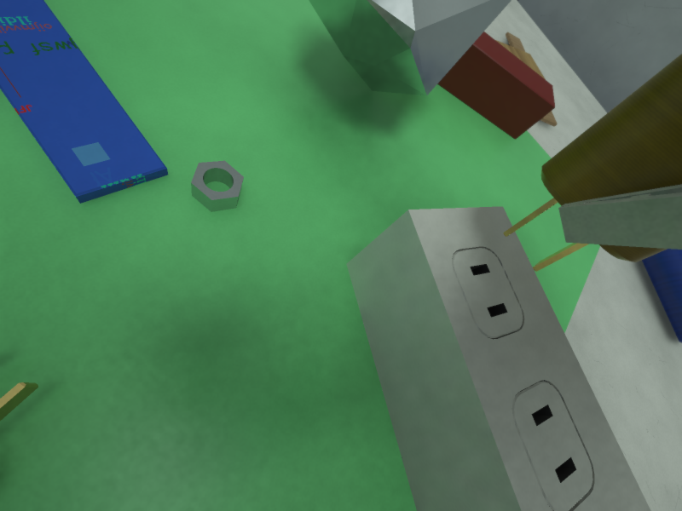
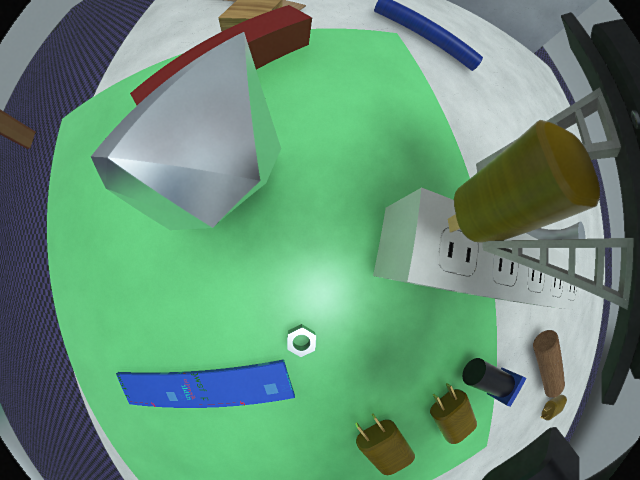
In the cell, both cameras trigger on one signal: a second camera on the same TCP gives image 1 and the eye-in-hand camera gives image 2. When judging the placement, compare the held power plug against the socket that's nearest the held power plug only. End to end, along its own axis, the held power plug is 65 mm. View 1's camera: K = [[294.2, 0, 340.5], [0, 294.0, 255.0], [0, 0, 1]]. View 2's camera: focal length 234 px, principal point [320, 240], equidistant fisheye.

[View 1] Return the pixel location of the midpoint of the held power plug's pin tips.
[522, 249]

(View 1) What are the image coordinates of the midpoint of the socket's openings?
[488, 289]

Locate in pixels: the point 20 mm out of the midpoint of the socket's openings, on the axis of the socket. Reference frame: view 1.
[555, 265]

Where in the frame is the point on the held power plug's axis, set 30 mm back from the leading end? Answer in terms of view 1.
[639, 178]

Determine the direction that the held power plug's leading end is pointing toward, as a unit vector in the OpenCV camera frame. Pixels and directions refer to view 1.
[-0.42, 0.52, 0.74]

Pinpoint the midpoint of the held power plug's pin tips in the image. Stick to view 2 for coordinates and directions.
[460, 225]

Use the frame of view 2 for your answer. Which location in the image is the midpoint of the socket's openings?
[459, 252]

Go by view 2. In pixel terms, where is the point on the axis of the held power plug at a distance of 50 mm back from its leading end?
[540, 182]

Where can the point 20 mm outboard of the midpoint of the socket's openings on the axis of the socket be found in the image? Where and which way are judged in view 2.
[488, 250]

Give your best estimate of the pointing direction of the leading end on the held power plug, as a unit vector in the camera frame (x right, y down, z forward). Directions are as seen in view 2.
[0.00, 0.20, 0.98]

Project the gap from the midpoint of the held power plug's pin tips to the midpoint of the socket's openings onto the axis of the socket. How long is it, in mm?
8.1 mm

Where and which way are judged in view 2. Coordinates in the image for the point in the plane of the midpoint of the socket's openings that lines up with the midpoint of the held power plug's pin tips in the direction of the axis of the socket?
[450, 227]

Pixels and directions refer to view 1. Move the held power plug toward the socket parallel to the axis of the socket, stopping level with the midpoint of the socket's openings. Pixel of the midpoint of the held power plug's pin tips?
[499, 259]

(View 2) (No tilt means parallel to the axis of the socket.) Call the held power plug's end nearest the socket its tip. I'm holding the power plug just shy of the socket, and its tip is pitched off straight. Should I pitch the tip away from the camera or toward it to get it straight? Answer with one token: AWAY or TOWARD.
TOWARD

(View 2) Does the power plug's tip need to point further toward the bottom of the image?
No

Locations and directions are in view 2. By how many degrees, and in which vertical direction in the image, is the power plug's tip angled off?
7.3° down

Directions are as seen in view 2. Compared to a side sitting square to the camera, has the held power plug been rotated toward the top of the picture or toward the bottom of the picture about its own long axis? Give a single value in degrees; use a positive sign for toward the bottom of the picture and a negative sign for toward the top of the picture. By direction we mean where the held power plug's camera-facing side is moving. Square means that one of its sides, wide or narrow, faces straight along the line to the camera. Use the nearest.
-19.1

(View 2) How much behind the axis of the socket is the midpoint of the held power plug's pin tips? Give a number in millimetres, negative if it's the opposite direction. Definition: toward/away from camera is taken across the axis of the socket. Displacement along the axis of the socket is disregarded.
-4.5

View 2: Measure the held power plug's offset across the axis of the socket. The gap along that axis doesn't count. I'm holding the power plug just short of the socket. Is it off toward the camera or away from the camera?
It's off toward the camera.

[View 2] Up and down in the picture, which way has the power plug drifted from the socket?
Up

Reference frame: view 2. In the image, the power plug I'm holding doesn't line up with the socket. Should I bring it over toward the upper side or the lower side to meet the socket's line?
lower

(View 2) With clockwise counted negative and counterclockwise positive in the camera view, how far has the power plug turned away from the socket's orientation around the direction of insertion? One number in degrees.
+14.8°

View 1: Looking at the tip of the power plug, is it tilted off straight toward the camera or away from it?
Toward
